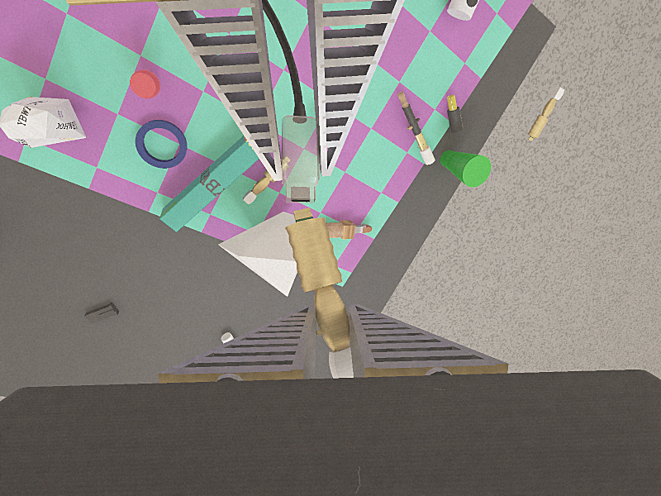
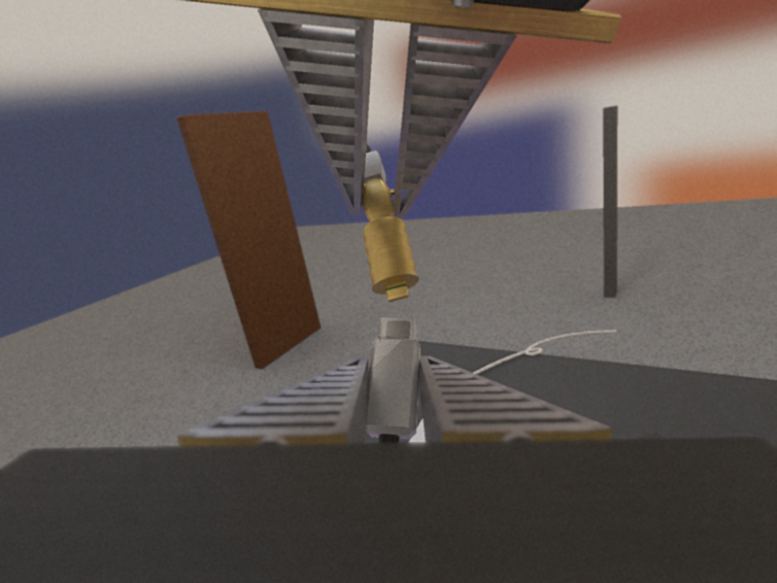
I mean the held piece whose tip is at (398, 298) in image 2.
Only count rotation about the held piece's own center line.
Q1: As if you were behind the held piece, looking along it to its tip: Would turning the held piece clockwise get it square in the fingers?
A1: No
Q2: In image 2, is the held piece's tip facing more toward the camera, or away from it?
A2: Toward
